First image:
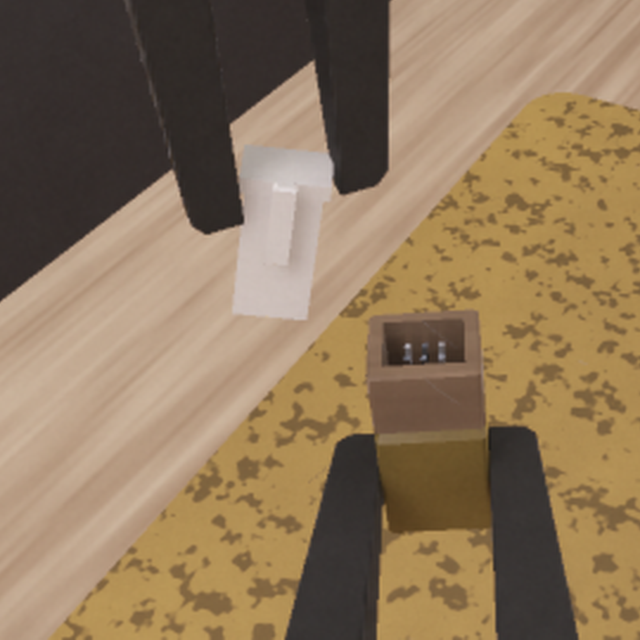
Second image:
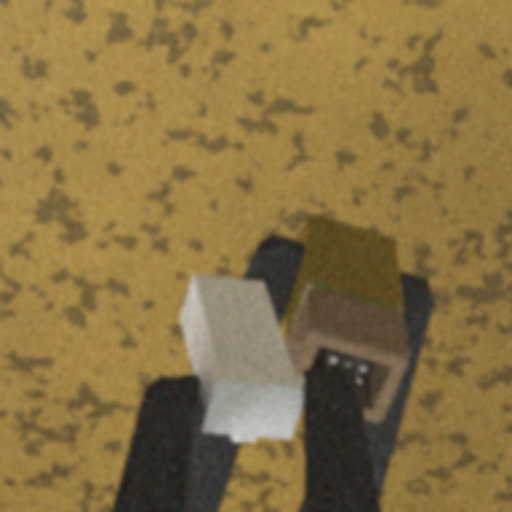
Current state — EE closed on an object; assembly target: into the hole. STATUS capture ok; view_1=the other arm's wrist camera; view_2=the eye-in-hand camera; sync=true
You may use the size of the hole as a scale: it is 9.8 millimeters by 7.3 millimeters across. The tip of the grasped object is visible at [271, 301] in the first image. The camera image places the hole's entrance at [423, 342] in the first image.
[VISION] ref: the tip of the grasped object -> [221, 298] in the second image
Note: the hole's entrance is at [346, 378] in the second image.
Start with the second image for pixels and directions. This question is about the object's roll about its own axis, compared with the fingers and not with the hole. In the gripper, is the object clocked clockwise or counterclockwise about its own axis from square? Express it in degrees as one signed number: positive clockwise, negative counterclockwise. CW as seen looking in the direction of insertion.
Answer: 20
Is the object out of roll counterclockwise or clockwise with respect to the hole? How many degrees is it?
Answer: counterclockwise, 2°
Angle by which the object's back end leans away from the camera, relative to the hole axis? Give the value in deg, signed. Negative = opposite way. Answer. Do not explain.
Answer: 1
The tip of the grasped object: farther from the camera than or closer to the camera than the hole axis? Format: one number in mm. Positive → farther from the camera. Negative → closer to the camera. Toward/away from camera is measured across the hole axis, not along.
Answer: -12.5
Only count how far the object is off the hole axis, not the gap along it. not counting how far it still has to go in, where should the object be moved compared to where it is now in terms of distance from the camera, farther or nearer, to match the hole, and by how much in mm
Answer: farther, 12.5 mm
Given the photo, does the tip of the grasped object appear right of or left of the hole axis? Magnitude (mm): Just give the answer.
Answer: left, 15.7 mm
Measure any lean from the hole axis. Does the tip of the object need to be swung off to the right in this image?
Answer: Yes.
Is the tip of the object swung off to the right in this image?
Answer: No.
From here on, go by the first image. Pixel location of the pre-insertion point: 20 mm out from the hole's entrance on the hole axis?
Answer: [408, 208]
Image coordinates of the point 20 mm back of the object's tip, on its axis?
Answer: [287, 167]
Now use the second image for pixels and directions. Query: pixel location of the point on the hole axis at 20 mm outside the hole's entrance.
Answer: [350, 493]
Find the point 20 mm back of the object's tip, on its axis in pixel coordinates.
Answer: [254, 409]
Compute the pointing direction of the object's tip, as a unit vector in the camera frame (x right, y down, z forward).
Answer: [-0.21, -0.38, 0.90]
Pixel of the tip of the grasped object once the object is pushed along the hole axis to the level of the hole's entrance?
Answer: [221, 292]
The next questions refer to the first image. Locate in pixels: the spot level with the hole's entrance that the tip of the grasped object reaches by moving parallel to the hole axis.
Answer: [272, 308]
